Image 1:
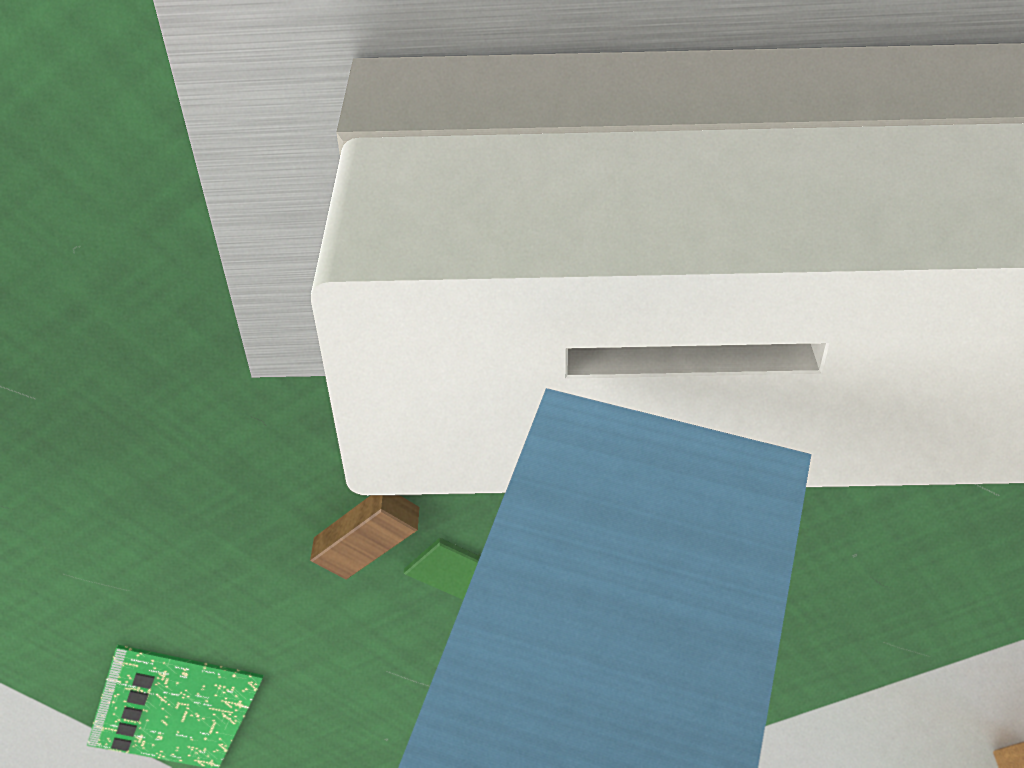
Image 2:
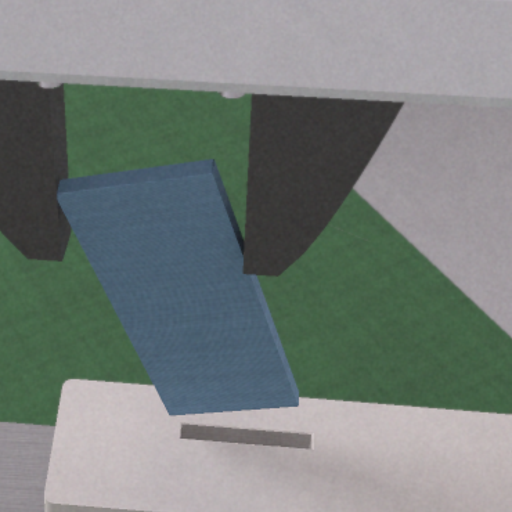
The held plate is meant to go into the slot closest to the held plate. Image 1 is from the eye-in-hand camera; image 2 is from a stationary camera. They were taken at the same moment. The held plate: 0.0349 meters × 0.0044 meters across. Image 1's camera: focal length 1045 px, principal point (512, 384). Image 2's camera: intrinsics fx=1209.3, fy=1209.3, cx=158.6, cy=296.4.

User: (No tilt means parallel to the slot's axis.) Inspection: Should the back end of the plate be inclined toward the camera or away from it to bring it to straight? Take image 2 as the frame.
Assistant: The back end should be inclined 8° away from the camera.
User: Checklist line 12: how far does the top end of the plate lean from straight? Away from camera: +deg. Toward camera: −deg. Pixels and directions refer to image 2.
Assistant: -8°
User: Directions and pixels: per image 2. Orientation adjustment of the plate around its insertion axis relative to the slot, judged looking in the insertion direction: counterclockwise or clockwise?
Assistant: counterclockwise
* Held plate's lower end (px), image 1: (673, 429)
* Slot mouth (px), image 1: (695, 361)
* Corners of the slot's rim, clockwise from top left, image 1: (568, 349), (826, 344), (819, 371), (567, 376)
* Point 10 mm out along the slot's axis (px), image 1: (705, 411)
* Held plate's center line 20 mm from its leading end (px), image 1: (638, 556)
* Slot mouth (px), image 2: (246, 435)
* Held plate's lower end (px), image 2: (233, 404)
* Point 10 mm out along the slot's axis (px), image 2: (250, 412)
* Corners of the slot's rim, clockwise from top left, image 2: (181, 423), (311, 433), (312, 448), (180, 437)
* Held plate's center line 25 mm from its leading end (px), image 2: (209, 350)
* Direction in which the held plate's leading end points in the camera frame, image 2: [0.29, 0.61, 0.74]
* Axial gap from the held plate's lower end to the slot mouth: 13 mm
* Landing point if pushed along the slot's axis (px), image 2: (229, 435)
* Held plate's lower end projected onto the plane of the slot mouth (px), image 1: (662, 363)
